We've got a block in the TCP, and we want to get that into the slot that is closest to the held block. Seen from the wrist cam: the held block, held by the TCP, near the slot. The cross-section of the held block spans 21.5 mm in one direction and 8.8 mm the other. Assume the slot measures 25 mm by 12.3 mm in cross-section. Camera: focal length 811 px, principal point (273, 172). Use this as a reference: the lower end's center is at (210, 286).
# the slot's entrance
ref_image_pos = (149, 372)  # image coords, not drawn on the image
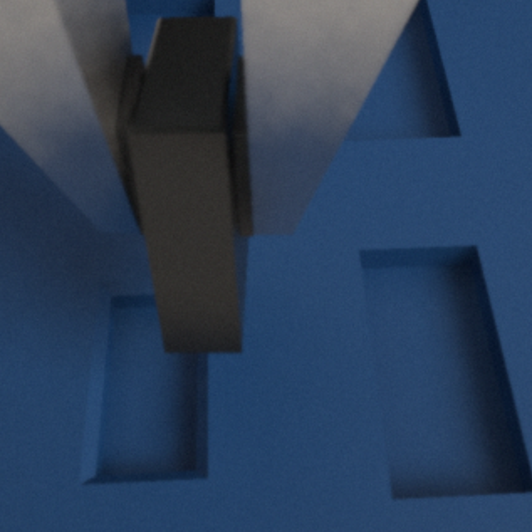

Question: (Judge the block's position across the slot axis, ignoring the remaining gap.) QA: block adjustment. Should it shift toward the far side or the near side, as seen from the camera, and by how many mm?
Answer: Near side, 4.1 mm
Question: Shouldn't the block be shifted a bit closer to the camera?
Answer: Yes
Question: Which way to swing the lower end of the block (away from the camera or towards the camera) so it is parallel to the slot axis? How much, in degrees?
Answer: Away, 12°
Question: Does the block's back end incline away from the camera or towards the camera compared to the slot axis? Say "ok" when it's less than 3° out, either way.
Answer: Away
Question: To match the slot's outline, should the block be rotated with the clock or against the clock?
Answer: against
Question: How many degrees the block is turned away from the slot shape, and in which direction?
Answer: 4° clockwise
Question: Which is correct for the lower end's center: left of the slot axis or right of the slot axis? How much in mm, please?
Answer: Right, 9.7 mm
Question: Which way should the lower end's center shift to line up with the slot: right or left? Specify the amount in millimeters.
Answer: Left, 9.7 mm
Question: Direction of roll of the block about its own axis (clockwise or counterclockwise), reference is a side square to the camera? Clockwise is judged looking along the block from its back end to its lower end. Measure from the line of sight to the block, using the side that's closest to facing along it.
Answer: Clockwise
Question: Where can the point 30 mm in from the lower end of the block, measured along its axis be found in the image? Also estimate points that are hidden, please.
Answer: (189, 81)
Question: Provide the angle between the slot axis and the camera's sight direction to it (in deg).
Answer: 26°
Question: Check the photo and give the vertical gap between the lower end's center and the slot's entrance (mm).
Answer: 11.0 mm
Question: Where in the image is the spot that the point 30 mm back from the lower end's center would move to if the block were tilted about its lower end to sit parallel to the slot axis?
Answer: (191, 124)
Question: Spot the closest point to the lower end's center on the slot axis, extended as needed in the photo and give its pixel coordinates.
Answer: (138, 332)
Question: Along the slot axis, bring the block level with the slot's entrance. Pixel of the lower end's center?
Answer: (216, 328)
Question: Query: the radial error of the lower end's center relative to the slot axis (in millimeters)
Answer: 10.5 mm
